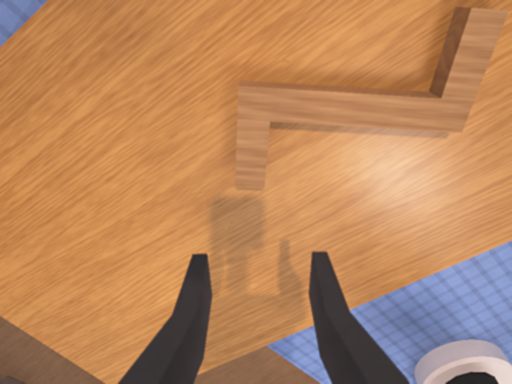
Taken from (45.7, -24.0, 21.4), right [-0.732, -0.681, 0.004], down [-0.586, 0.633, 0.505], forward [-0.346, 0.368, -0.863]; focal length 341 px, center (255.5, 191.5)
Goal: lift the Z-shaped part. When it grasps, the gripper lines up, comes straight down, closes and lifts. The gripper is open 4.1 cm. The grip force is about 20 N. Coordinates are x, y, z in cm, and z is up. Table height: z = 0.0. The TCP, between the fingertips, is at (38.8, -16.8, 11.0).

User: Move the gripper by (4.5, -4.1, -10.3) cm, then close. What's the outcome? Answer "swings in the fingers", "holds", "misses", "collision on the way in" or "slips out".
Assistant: collision on the way in

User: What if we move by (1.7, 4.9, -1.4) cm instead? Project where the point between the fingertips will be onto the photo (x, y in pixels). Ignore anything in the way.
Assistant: (165, 291)

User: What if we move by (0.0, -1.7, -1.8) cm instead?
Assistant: (286, 223)
